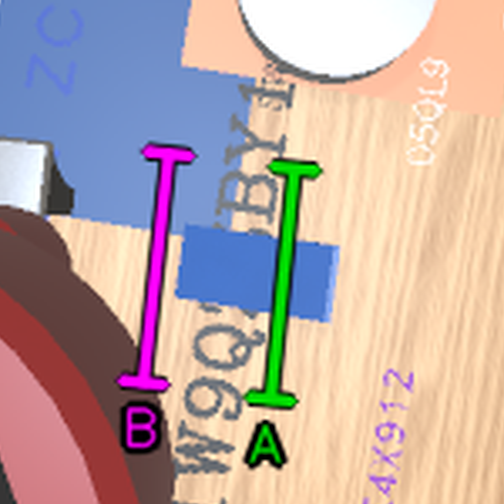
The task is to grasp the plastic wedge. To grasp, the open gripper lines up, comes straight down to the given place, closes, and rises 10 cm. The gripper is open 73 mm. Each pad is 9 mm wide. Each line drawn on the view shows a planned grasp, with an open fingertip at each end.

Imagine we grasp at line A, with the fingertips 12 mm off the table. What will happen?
It's held firmly, and lifts cleanly.
